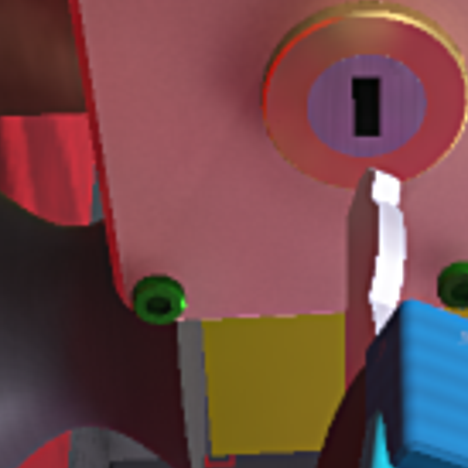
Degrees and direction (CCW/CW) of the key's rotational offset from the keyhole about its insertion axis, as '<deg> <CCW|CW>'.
27 CW
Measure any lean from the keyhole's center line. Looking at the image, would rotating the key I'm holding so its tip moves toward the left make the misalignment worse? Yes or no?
No
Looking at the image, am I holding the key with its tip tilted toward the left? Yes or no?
No
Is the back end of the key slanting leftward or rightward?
It slants leftward.
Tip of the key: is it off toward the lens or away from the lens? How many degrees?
Toward the lens, 3°
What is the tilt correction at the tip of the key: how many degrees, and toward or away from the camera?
3° away from the camera
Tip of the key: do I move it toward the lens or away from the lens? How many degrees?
Away from the lens, 3°
